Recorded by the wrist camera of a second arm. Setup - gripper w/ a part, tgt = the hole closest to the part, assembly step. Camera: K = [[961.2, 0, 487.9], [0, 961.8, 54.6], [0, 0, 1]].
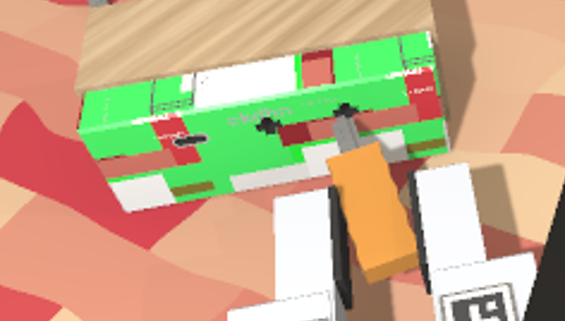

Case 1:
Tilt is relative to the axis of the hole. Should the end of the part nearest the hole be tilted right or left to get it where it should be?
right
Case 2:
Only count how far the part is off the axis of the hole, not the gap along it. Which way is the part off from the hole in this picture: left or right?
left
